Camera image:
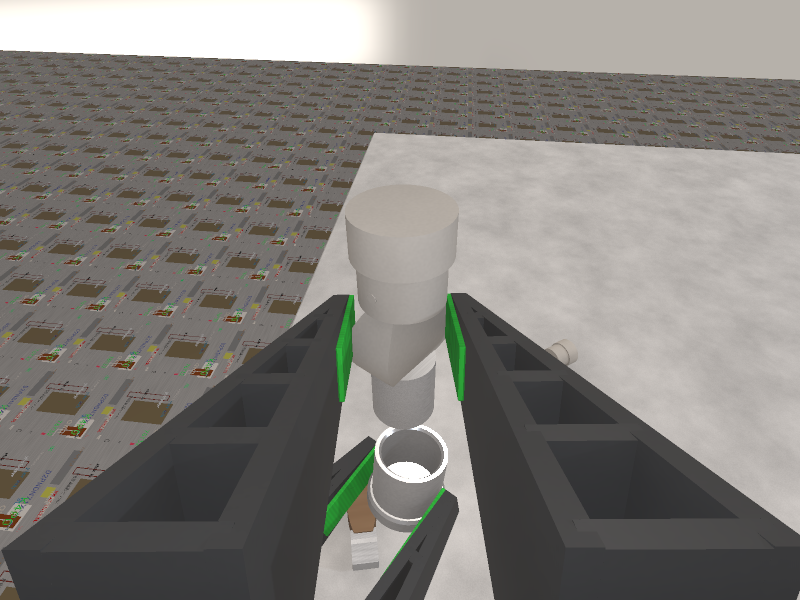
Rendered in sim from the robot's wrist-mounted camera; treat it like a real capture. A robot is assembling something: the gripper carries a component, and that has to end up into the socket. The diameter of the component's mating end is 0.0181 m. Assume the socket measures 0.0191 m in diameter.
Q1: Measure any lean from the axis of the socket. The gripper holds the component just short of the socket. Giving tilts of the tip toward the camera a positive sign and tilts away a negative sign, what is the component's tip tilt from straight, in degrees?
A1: -4°
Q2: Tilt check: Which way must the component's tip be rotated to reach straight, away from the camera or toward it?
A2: The tip must be rotated 4° toward the camera.
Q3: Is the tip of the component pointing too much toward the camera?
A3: No
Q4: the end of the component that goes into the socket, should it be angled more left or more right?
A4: left
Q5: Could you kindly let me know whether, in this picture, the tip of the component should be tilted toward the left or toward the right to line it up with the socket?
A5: The tip should be tilted toward the left.
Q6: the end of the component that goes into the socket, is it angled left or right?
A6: right
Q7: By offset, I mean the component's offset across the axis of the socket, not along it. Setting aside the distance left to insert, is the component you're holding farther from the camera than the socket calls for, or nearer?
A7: Farther
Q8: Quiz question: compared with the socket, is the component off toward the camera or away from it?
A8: Away from it
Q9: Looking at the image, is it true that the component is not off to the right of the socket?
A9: Yes
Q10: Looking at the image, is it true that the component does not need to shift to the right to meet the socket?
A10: No
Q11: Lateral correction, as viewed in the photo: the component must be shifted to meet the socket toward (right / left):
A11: Right
